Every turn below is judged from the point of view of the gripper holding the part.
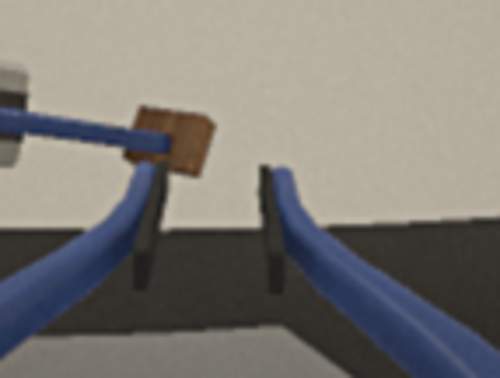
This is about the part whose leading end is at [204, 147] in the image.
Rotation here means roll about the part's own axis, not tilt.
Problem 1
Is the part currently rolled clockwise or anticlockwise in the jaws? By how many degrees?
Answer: Anticlockwise, 19.8°
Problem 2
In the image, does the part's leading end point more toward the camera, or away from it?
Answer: Toward
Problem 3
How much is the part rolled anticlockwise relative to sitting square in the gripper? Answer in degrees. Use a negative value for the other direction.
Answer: 19.8
